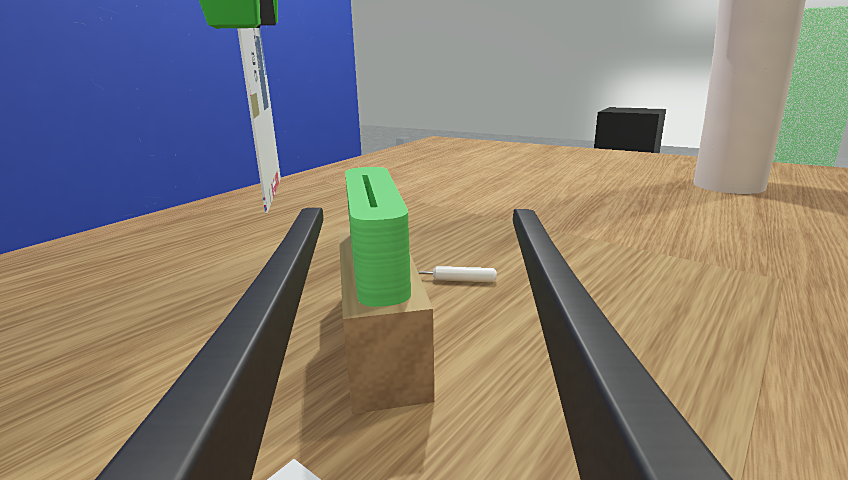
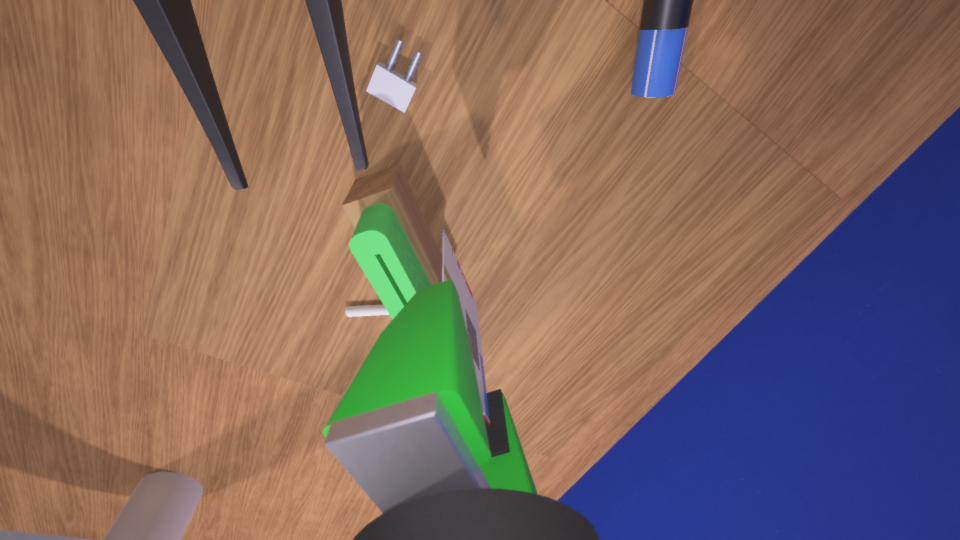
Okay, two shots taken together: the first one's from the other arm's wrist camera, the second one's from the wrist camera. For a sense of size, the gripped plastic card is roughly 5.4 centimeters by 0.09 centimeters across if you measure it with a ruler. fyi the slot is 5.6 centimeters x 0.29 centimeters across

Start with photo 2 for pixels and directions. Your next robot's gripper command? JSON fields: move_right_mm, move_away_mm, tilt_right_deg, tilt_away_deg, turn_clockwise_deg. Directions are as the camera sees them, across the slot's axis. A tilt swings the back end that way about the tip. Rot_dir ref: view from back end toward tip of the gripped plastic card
{"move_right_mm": -35.4, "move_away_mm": 19.8, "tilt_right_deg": 0, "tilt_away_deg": 0, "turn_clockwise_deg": 0}
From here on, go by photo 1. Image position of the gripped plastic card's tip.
x=273, y=194
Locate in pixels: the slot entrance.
x=368, y=189
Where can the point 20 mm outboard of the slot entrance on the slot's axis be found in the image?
x=365, y=144
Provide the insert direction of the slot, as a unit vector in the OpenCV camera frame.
[0.02, 0.94, 0.35]
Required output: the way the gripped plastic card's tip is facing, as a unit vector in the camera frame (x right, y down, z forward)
[0.02, 0.94, 0.35]
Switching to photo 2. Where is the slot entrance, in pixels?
x=398, y=292
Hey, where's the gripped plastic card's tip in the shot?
x=460, y=268
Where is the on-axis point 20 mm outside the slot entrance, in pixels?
x=395, y=313
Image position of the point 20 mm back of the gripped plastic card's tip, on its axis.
x=461, y=289
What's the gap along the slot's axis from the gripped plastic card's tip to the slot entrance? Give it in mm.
1.5 mm
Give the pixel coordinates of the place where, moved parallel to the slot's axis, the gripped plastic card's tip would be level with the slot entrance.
x=460, y=267
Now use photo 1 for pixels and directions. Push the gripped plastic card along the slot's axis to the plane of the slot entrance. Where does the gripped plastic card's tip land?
x=274, y=197
